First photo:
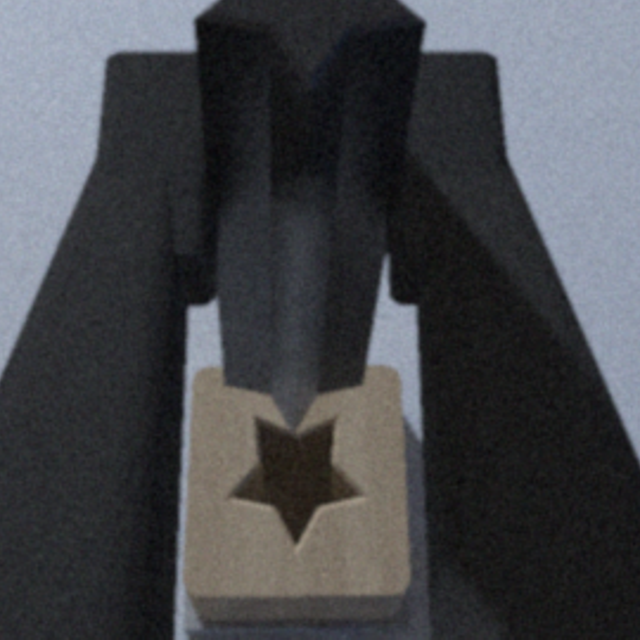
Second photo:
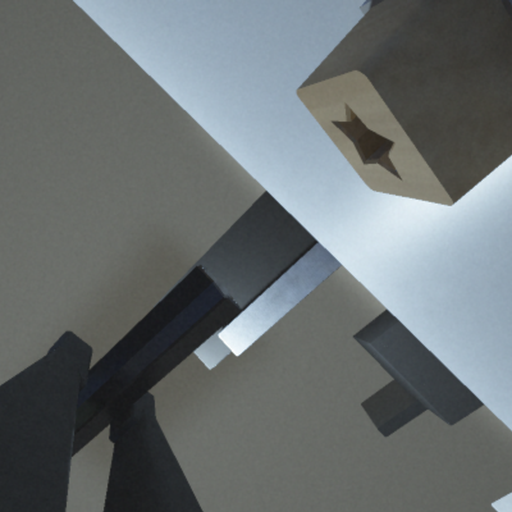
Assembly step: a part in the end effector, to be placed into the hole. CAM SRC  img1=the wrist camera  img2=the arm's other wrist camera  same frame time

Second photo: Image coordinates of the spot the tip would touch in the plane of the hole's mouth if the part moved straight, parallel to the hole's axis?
(362, 143)
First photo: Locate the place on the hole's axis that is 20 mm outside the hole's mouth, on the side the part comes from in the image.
(295, 426)
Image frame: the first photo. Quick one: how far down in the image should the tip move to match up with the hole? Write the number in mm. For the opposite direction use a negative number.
1.7
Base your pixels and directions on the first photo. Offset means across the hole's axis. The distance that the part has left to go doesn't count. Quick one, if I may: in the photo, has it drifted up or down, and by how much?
Up, 1.7 mm
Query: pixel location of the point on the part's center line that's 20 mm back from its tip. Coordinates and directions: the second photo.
(152, 345)
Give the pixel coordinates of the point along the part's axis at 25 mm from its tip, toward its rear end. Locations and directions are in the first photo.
(298, 255)
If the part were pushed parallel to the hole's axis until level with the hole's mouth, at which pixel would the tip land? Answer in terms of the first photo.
(295, 461)
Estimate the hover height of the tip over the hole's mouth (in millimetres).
34.9 mm
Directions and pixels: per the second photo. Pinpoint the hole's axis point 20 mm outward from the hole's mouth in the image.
(277, 230)
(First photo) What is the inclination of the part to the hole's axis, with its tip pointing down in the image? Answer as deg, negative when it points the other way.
2
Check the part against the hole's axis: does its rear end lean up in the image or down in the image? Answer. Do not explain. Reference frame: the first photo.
Up
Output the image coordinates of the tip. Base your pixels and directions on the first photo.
(293, 365)
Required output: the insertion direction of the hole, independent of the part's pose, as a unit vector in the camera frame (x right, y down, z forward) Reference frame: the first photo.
[-0.02, 0.54, 0.84]
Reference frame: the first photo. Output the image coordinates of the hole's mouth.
(296, 475)
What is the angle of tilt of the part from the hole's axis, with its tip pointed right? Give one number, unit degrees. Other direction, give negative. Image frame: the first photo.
-1
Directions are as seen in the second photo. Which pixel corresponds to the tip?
(219, 284)
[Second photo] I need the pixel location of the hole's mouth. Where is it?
(366, 143)
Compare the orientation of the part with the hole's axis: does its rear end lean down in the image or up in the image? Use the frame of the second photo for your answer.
Up
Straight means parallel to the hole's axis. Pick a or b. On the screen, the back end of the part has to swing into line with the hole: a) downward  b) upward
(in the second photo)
a
